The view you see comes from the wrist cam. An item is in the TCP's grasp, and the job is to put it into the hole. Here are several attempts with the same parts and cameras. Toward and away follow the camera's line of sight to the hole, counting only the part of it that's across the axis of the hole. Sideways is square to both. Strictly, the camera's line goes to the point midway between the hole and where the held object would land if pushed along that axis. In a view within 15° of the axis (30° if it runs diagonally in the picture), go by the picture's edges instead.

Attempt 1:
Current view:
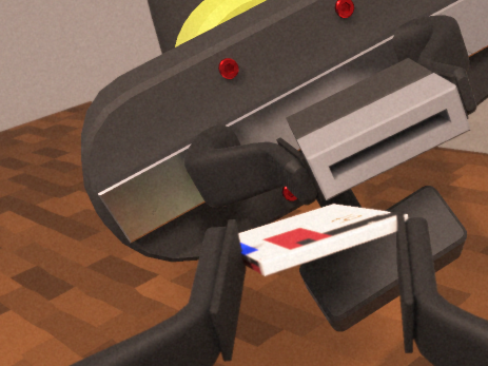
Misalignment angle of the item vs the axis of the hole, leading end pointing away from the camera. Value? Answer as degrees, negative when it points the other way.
+9.1

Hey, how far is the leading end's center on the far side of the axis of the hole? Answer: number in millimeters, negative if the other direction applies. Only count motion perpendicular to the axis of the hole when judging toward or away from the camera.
+1.8

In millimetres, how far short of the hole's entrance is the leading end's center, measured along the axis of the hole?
3.2 mm

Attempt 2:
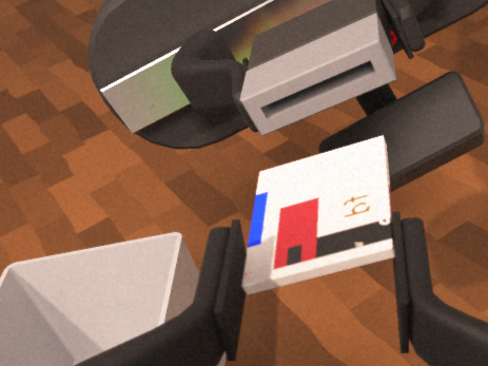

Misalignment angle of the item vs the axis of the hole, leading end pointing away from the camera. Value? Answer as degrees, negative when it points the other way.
0.0

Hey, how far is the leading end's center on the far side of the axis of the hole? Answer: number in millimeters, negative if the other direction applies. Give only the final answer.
+2.2

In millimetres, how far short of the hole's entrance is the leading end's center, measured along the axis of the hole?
22.0 mm

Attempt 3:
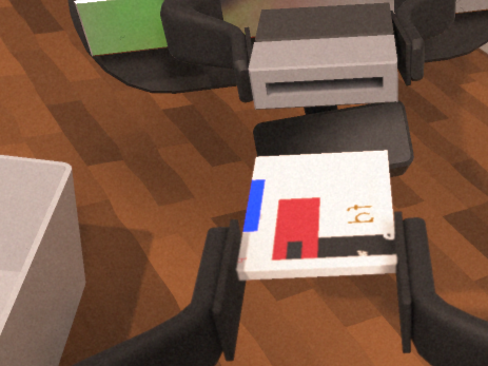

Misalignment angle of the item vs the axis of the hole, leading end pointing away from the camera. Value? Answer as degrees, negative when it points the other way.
+0.1

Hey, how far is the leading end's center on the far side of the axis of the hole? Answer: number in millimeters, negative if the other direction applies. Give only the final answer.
+0.4

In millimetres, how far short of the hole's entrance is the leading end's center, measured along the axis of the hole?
27.8 mm

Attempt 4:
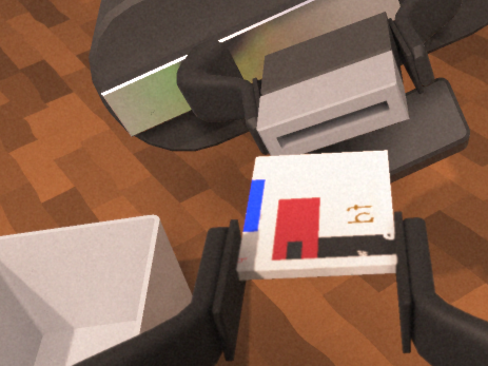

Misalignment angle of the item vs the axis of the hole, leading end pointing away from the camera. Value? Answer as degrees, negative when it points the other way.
+3.3

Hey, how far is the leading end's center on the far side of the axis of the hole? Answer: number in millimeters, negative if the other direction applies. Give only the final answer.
-6.6

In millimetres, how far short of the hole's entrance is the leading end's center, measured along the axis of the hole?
21.3 mm

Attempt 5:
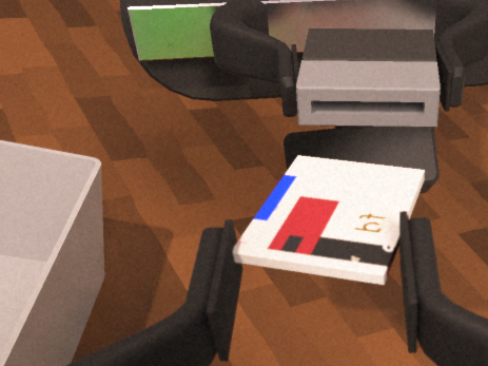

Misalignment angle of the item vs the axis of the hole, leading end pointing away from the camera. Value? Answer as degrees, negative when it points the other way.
+2.4

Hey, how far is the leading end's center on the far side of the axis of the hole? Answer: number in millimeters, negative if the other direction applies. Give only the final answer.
-3.6

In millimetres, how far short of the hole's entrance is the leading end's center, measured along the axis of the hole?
30.2 mm
